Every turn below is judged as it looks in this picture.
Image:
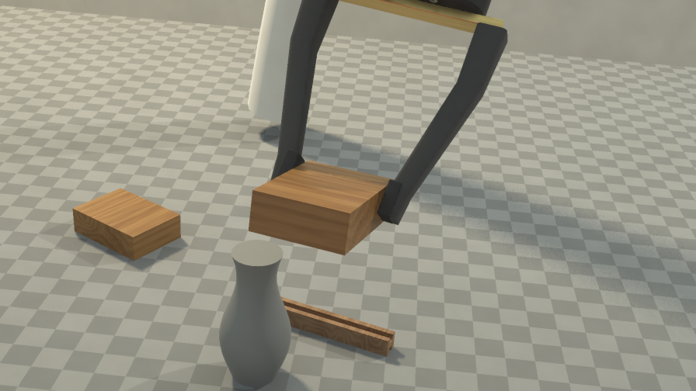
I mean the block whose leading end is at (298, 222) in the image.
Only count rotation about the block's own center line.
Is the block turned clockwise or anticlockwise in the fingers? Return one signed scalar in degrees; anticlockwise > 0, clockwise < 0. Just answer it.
+4
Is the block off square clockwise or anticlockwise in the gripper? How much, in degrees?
4° anticlockwise
